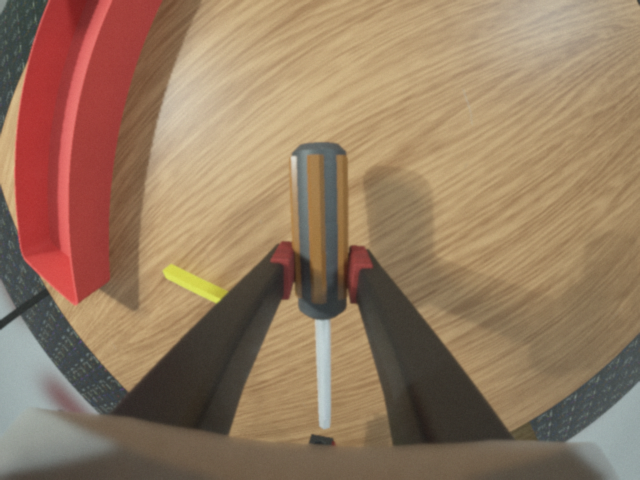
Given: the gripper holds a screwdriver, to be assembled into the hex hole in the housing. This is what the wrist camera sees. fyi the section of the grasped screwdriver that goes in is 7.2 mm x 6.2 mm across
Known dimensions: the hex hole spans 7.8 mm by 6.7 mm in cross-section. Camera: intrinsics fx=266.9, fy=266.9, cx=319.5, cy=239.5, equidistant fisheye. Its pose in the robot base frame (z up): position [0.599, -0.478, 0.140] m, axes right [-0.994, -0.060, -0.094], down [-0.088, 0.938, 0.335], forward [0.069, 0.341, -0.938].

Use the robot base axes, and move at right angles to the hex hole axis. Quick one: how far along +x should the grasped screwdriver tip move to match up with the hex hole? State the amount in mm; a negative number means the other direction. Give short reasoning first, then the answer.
Move right ≈ -1.7 mm, along [-1.00, 0.00, 0.03]
Move to the far side ≈ 1.2 mm, along [-0.03, 0.14, -0.99]
x: -1.7 × -1.0 + 1.2 × -0.03 = 1.7 mm
Final answer: 1.7
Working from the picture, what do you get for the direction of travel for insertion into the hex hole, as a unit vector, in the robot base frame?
[0.00, 0.99, 0.14]
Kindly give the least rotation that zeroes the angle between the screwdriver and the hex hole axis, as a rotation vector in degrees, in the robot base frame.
[2, 1, -5]
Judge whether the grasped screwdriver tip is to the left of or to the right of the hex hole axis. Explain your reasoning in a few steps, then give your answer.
Tip at (325, 425), hex hole at (319, 444)
Gap along the axis ≈ 24.6 mm
Pushed straight in, it lands at (322, 446)
Its miss has a component of 2.5 px right
Scale that way ≈ 1.5 px/mm
Offset = 2.5 / 1.5 = 1.7 mm
Final answer: right
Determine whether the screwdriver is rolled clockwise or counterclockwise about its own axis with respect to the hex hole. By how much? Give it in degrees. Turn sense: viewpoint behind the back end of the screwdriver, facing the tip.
Hard to tell from this view: somewhere between 15° clockwise and 15° counterclockwise. I'd look again from closer, or from another side.
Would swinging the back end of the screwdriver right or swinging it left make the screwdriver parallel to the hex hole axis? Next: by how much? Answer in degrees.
right, 5°
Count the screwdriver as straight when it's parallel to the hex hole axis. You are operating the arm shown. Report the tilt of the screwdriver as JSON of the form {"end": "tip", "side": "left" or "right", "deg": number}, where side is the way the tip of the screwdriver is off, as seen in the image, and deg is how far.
{"end": "tip", "side": "right", "deg": 5}
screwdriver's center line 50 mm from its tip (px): (323, 367)
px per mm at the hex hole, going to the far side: 1.1
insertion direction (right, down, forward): [-0.07, 0.98, 0.20]
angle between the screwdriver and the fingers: 94°
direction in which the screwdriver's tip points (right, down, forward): [0.02, 0.97, 0.23]
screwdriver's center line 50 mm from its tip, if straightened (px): (333, 365)
